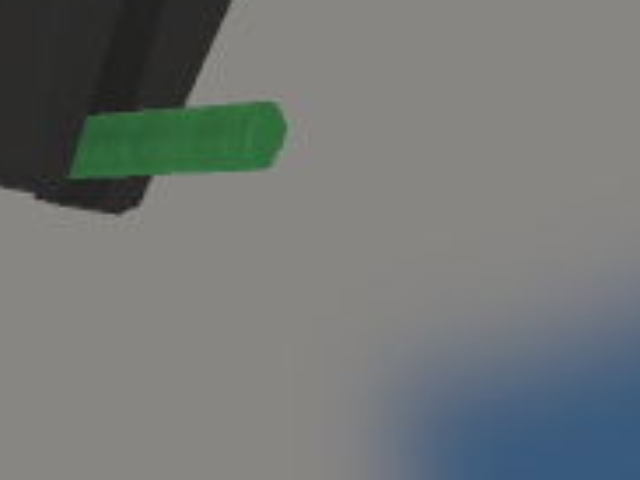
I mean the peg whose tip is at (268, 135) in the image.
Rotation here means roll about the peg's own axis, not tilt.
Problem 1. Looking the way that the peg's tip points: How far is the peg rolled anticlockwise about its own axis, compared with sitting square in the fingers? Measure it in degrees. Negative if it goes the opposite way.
28
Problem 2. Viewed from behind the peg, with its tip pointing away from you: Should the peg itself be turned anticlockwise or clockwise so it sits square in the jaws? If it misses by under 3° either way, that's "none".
clockwise
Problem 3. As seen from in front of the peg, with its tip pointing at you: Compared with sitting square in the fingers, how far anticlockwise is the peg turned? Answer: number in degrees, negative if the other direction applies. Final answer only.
-28
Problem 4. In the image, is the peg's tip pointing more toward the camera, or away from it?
toward
